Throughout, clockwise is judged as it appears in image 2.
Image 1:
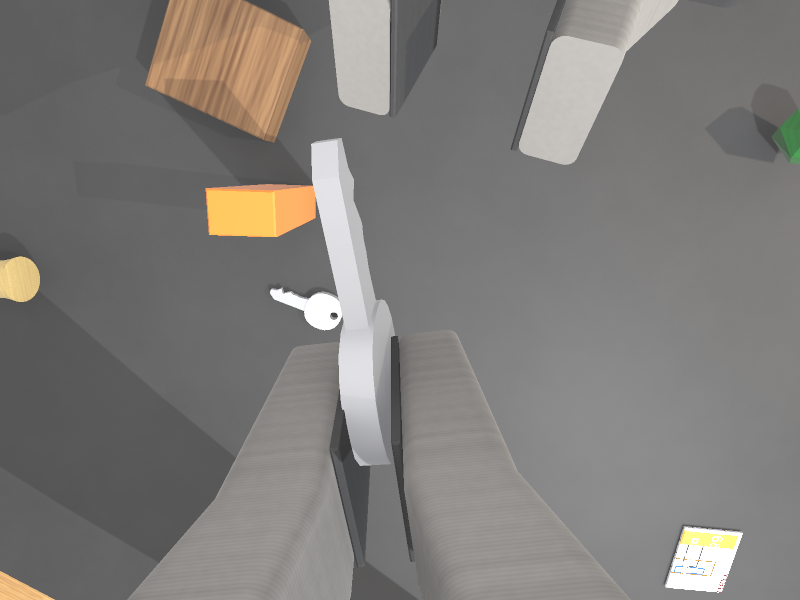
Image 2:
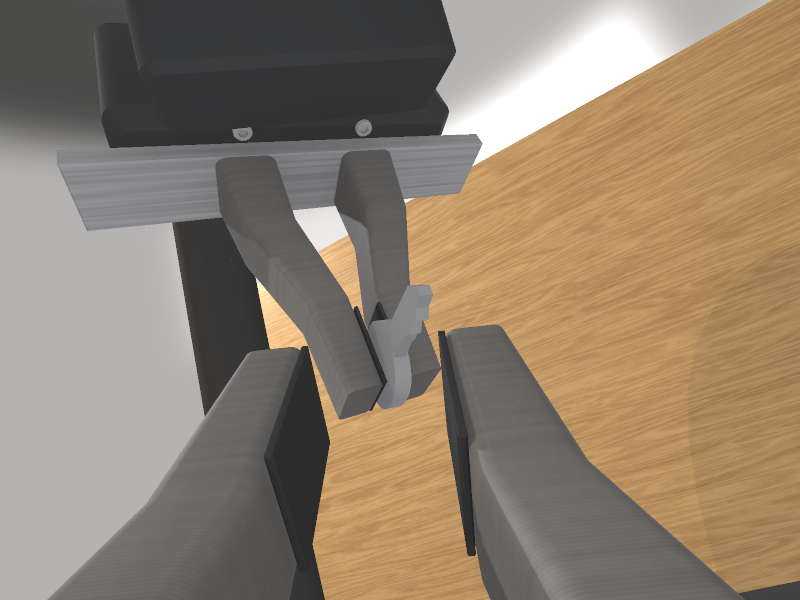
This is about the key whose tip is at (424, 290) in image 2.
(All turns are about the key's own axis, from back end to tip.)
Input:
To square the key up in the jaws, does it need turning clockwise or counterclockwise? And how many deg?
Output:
counterclockwise, 5 degrees

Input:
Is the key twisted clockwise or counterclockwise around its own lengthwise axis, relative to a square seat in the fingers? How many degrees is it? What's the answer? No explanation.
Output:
clockwise, 5 degrees
